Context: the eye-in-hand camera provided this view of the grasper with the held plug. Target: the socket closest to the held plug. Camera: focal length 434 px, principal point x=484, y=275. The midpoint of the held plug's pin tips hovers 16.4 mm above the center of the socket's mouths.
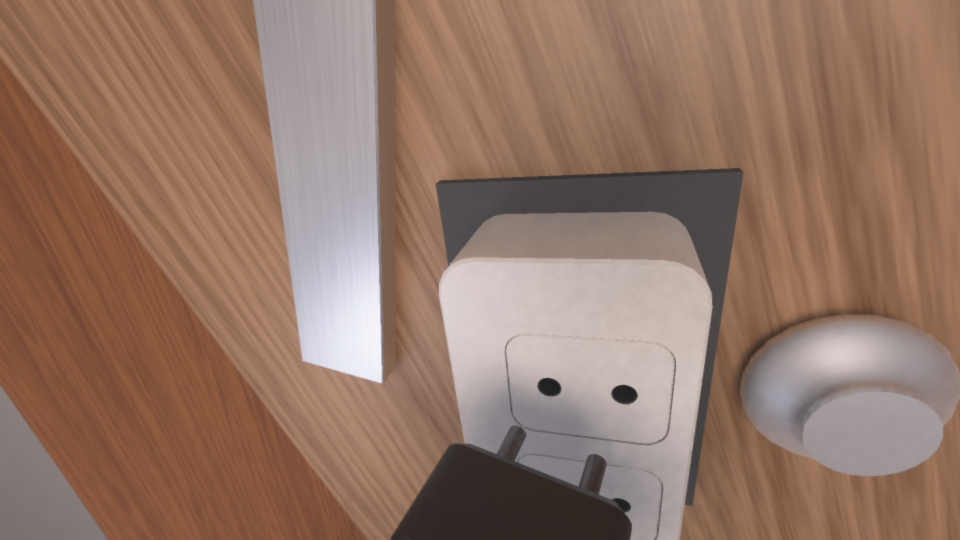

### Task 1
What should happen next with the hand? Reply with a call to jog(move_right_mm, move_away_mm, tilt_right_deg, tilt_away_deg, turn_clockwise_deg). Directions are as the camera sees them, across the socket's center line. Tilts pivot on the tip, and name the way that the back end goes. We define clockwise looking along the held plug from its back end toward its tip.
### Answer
jog(5.3, -3.2, 10, -5, -6)
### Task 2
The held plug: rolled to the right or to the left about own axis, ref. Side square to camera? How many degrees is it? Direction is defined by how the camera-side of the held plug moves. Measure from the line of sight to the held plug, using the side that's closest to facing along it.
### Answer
Left, 10°
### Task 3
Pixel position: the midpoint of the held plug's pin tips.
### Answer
x=556, y=444
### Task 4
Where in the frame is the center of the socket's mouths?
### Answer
x=585, y=390
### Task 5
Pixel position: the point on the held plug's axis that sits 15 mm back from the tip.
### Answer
x=534, y=501
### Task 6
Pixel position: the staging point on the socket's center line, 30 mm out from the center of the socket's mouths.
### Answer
x=575, y=491
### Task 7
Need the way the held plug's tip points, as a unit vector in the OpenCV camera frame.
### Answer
[0.43, -0.48, 0.76]
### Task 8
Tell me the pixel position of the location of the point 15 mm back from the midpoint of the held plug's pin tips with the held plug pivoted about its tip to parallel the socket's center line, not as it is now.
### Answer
x=547, y=501
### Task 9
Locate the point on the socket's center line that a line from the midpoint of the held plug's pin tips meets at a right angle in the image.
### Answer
x=581, y=439
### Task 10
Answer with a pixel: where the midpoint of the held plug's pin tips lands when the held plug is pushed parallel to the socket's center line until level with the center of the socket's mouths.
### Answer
x=564, y=396
